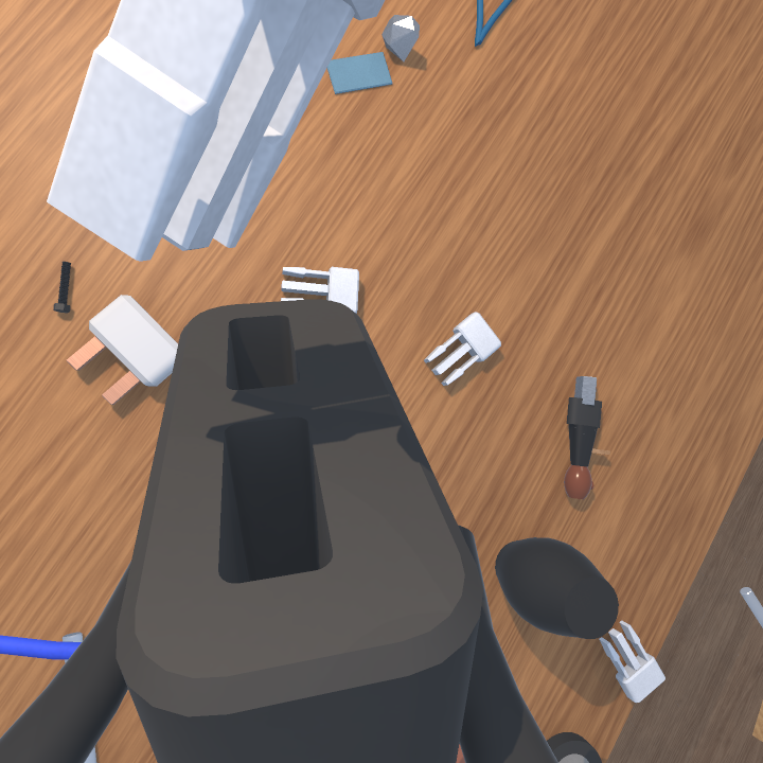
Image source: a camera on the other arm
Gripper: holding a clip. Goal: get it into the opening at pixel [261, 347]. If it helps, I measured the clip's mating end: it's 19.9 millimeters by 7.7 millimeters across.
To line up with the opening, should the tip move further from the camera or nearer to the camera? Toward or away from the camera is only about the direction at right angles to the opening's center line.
further
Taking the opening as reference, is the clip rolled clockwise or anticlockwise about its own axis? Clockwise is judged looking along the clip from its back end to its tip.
clockwise
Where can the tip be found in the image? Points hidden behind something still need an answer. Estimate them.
(157, 228)
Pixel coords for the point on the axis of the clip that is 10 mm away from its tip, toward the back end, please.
(207, 119)
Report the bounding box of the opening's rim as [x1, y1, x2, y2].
[225, 314, 301, 391]
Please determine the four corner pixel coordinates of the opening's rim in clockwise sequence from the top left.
(228, 318), (288, 314), (301, 384), (225, 391)
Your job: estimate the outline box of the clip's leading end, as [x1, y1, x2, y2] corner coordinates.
[44, 200, 236, 261]
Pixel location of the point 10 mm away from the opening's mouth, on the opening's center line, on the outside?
(252, 273)
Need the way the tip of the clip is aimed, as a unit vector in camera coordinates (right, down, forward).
[-0.53, 0.78, 0.33]
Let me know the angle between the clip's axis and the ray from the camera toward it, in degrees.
73
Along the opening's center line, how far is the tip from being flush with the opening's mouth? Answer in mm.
20 mm
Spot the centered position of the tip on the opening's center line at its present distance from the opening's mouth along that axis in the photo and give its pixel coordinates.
(243, 190)
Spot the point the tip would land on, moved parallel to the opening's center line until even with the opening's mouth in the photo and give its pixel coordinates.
(195, 416)
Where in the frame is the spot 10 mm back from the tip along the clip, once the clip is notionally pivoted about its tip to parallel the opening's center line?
(132, 97)
